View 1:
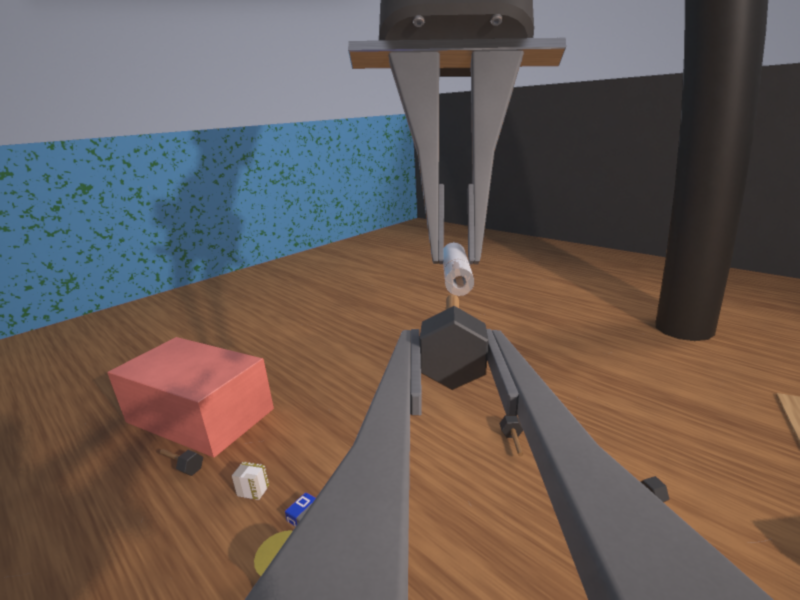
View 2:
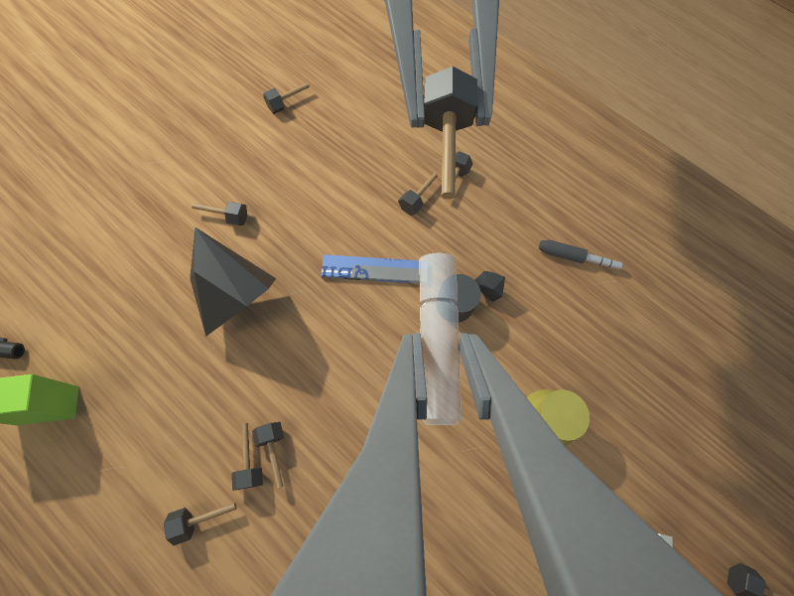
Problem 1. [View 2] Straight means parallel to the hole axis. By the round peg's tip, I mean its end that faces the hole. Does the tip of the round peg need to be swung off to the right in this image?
Yes.

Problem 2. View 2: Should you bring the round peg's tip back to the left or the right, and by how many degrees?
The right, 2°

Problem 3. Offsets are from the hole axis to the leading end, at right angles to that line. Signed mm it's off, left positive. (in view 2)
-4 mm

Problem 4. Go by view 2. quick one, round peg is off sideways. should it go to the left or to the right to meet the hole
to the left
